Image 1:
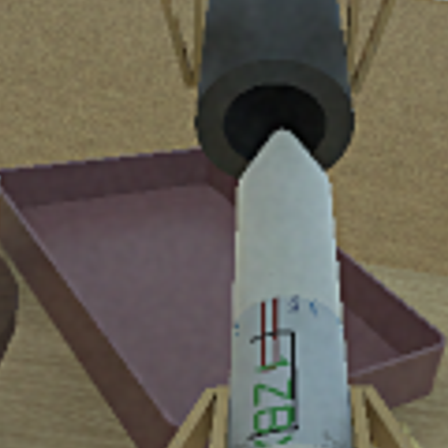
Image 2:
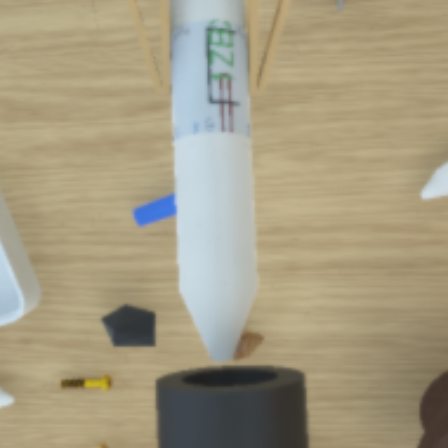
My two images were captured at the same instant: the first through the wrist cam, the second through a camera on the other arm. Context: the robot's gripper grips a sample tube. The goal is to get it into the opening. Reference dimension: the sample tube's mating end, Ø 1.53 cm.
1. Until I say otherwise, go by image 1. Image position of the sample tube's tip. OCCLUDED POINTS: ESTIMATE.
[282, 138]
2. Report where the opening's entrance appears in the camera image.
[274, 126]
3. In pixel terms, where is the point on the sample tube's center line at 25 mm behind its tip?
[285, 240]
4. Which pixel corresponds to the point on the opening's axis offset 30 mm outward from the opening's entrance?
[276, 246]
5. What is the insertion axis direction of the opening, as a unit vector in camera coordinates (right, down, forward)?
[-0.01, -0.58, 0.82]
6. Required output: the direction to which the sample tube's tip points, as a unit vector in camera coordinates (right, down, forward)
[-0.01, -0.59, 0.81]
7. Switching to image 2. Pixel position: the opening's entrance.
[230, 377]
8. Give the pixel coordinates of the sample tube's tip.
[222, 360]
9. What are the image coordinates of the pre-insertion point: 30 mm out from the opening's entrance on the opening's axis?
[223, 222]
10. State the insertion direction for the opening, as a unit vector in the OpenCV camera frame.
[0.04, 1.00, -0.04]
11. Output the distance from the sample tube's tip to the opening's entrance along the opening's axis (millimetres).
3.3
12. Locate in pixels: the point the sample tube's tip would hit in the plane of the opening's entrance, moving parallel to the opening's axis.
[222, 377]
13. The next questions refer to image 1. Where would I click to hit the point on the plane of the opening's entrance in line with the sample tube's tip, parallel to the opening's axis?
[282, 126]
